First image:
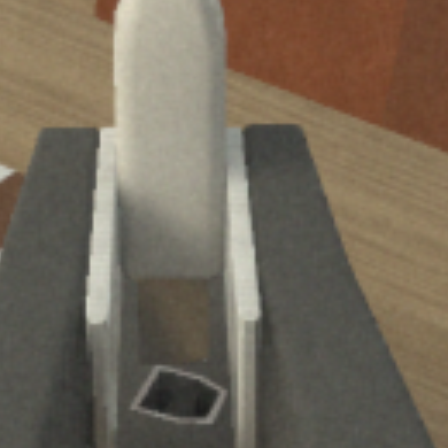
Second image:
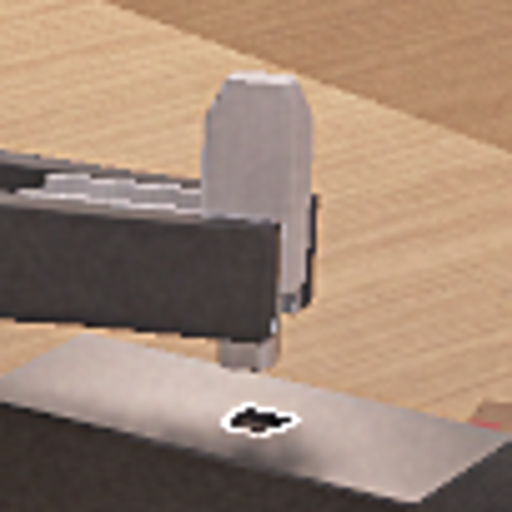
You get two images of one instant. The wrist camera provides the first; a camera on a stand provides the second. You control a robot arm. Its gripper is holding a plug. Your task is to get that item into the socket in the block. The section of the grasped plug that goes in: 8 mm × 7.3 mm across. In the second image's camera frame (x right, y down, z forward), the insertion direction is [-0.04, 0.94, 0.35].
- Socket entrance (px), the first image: [181, 396]
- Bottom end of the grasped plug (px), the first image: [173, 346]
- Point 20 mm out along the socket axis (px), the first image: [205, 241]
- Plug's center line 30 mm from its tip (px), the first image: [170, 90]
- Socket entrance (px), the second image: [257, 421]
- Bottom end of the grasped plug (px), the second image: [245, 364]
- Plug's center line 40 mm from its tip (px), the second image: [260, 95]
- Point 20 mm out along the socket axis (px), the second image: [257, 293]
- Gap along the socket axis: 7.9 mm
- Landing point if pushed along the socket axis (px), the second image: [246, 415]
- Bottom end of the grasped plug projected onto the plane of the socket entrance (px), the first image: [164, 406]
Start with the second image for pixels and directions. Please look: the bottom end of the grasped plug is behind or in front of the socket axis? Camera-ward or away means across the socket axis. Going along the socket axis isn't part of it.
Behind
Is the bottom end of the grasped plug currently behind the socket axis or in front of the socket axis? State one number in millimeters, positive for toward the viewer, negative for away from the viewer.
-2.4
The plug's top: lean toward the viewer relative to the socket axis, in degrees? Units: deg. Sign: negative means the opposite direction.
-7
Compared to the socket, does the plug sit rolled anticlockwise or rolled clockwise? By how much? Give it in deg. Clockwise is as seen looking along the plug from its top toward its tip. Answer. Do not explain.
Anticlockwise, 18 degrees
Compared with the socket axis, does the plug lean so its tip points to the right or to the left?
Left
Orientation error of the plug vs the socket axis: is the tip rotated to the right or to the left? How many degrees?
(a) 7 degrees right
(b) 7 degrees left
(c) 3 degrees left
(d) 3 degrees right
c
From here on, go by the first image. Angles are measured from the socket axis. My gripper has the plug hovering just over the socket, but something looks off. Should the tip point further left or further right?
Further left.
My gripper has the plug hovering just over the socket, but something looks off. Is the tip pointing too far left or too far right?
Too far right.
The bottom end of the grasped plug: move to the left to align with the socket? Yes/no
No
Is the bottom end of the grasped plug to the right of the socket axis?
No
